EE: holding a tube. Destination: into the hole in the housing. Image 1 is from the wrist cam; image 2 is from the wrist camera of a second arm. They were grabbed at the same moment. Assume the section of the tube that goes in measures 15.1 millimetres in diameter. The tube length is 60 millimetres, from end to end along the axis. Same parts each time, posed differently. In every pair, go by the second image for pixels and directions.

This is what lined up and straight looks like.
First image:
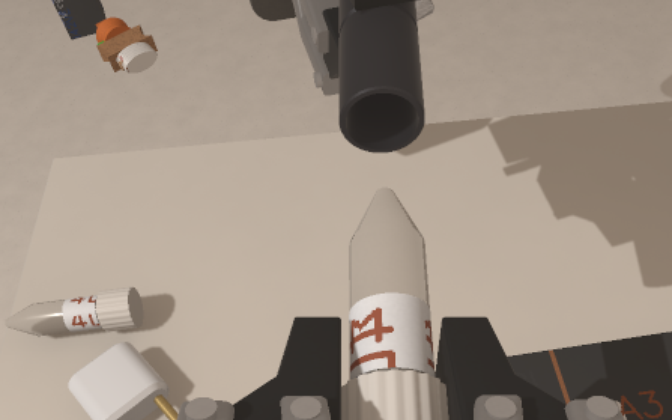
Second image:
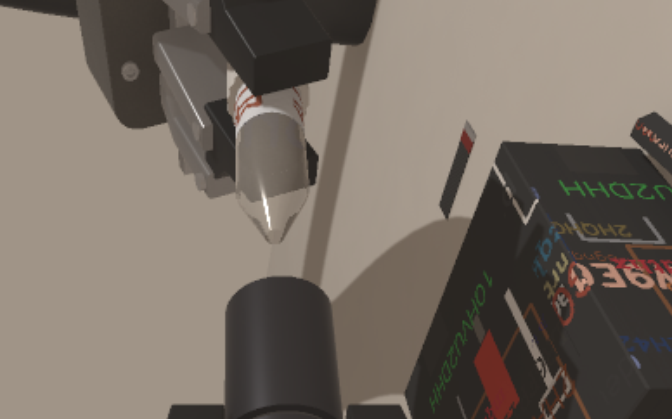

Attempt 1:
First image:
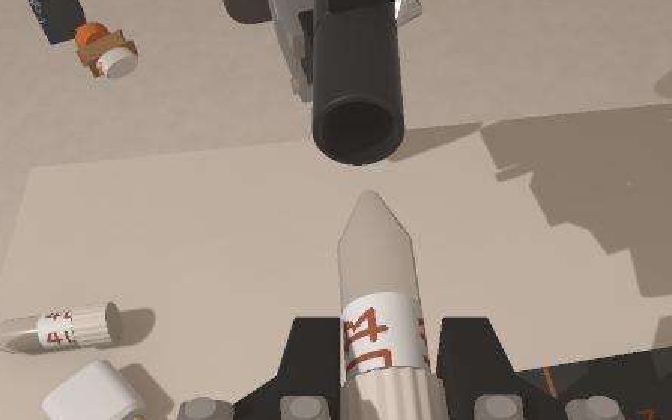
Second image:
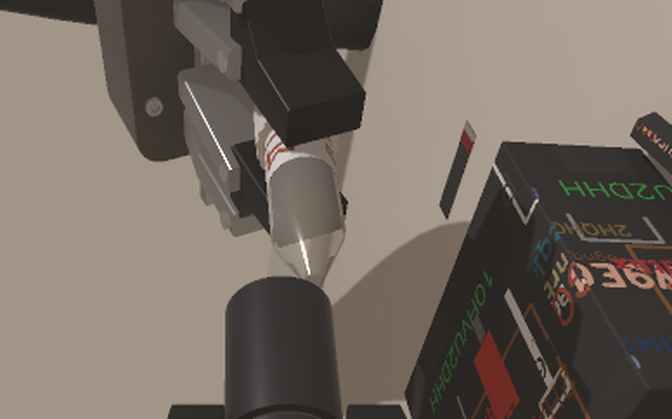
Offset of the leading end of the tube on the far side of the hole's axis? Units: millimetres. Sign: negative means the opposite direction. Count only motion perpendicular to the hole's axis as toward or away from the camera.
+3.0
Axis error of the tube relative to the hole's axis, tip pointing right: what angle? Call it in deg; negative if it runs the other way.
+1.3
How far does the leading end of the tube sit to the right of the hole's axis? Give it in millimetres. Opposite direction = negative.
+6.9
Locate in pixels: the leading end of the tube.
[313, 281]

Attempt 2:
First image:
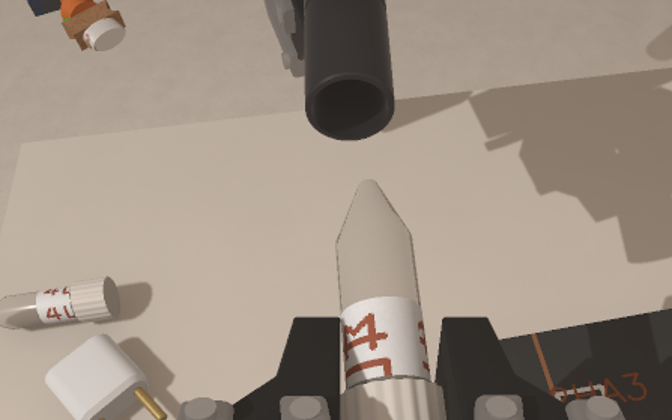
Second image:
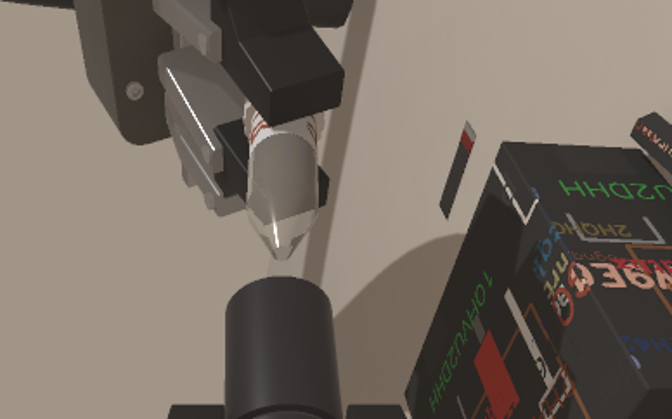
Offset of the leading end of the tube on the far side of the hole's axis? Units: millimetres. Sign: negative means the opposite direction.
+3.0
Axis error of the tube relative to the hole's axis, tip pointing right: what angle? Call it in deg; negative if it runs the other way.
-2.7
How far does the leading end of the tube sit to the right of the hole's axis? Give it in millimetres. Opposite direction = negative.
+1.2
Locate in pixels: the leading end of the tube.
[281, 253]

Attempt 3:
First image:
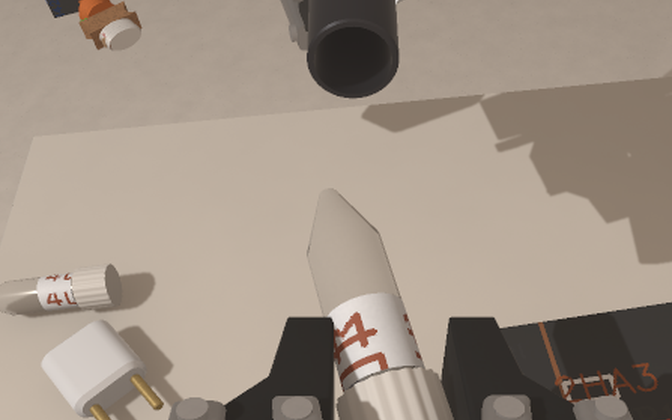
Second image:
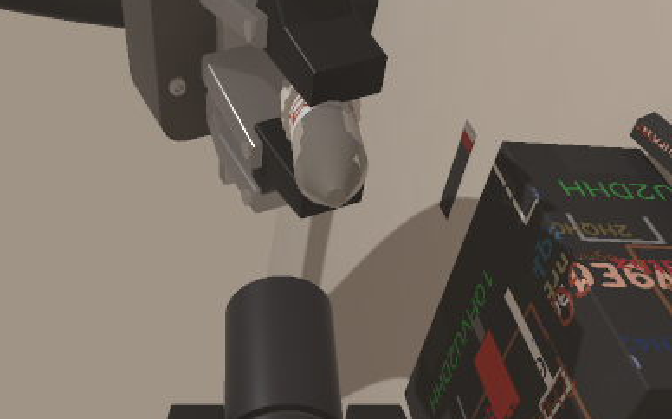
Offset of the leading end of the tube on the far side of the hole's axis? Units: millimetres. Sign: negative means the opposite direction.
-3.4
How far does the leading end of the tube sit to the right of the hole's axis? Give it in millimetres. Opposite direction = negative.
+12.5
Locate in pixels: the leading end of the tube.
[336, 198]
